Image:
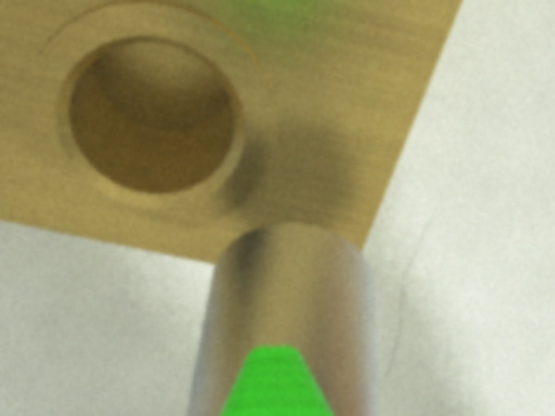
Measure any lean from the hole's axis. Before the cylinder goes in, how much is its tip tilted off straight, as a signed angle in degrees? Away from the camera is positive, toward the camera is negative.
-4.9°
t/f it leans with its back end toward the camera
false
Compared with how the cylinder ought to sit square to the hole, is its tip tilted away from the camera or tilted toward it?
Toward it
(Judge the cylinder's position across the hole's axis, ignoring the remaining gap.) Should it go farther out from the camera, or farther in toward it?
Farther in toward the camera, 20.4 mm.
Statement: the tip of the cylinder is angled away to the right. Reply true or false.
true
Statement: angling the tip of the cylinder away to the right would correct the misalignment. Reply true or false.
false
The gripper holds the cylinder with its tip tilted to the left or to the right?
The tip is tilted to the right.
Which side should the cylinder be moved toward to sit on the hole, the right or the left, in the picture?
left
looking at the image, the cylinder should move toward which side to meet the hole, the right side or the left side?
the left side
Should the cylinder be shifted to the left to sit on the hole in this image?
Yes
